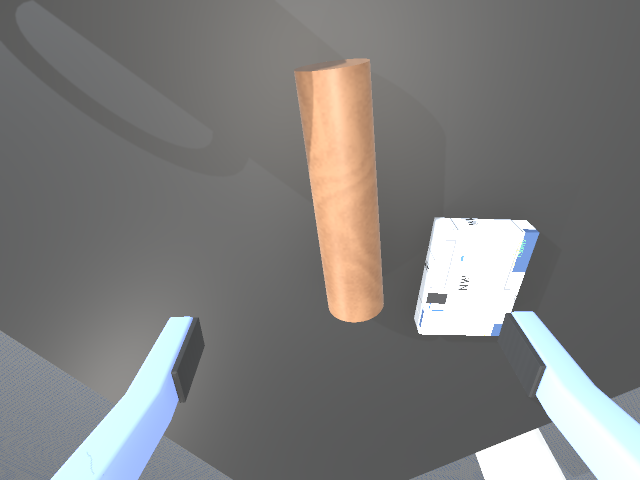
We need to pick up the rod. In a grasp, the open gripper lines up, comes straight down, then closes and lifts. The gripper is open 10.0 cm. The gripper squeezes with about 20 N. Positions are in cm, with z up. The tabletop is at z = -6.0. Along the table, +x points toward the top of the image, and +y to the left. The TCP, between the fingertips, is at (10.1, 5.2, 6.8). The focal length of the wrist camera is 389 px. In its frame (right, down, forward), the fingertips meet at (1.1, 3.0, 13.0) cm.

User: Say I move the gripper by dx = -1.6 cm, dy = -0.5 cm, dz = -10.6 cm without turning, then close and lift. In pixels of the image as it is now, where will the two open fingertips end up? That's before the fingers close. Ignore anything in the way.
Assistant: (261, 226) and (430, 223)

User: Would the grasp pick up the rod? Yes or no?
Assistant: Yes
